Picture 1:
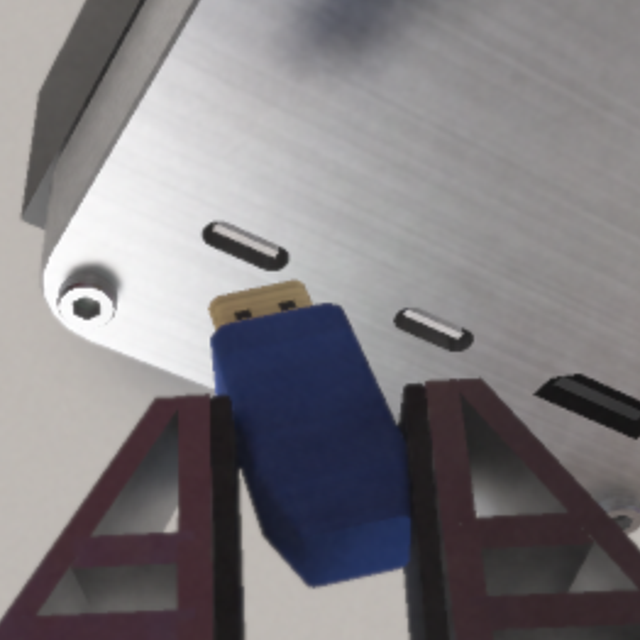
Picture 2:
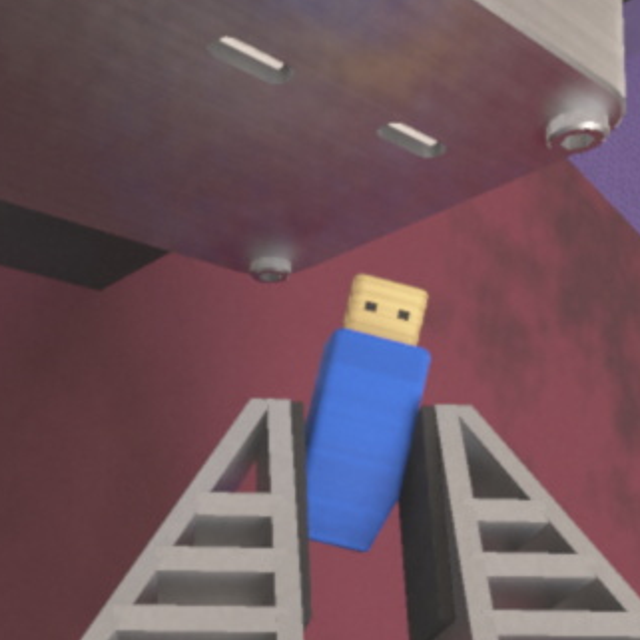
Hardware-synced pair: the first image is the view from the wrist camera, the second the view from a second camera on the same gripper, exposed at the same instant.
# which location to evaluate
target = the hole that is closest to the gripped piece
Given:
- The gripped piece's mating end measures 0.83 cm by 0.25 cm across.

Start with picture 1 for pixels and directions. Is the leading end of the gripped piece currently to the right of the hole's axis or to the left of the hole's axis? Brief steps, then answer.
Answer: Tip at (256, 297), hole at (246, 246)
Gap along the axis ≈ 13.5 mm
Pushed straight in, it lands at (253, 196)
Its miss has a component of 8.5 px to the right
Scale that way ≈ 11.05 px/mm
Offset = 8.5 / 11.05 = 0.8 mm
=> right
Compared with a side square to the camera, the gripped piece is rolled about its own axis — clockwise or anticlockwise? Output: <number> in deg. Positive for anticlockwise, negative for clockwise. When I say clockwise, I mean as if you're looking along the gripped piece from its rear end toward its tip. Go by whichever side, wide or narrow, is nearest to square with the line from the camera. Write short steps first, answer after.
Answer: Across its tip, its midline runs from (208, 308) to (304, 287)
Square to the camera, that would run from (210, 317) to (302, 278)
So it's rolled about 14° clockwise
=> -14
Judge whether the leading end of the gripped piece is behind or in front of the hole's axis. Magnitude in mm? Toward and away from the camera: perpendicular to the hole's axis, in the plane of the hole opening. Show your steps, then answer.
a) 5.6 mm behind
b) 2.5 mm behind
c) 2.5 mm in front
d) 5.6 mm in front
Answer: Picture 1: tip at (256, 297), hole at (246, 246)
Picture 2: tip at (391, 284), hole at (412, 140)
Let g be the gap along the axis, d the offset away from picture 1's camera, and s the offset to the right in picture 1
s ≈ 0.8 mm
In picture 1 it looks 4.2 mm out along the axis: 0.63 g + 0.77 d = 4.2
In picture 2 it looks 14.3 mm out along the axis: 0.88 g - 0.45 d - 0.14 s = 14.3
Solving: g = 13.5 mm, d = -5.6 mm
=> d
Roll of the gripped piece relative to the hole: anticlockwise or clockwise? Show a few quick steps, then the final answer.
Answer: Across its tip, its midline runs from (208, 308) to (304, 287)
Matched to the hole, that would run from (213, 284) to (297, 311)
So it's rolled about 34° anticlockwise
=> anticlockwise
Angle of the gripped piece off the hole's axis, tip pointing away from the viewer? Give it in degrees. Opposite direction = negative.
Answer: 4
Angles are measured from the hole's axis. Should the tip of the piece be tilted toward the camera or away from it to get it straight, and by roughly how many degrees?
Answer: Toward the camera, 4°
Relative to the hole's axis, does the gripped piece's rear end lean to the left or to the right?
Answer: right
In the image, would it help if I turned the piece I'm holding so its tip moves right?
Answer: Yes
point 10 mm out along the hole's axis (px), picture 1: (247, 320)
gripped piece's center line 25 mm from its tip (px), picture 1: (340, 511)
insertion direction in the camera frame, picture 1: [0.03, -0.79, 0.61]
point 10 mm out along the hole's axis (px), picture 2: (413, 233)
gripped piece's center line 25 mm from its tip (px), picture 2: (339, 507)
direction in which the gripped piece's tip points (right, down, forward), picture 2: [0.23, -0.97, 0.06]
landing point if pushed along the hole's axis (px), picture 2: (390, 166)
